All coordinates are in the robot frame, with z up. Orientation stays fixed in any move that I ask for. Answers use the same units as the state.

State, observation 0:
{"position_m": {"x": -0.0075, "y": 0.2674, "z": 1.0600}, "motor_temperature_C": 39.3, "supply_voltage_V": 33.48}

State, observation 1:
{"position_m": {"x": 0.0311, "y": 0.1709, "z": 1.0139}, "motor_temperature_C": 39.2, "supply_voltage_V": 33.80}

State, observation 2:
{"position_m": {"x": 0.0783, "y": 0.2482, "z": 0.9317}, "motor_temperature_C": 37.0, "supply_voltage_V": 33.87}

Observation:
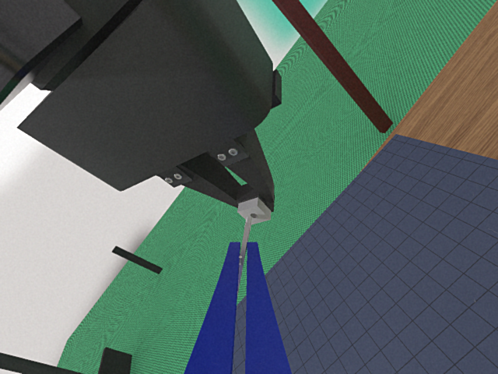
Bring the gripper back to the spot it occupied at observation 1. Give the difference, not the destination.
{"x": -0.0472, "y": -0.0773, "z": 0.0822}
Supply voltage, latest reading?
33.87 V
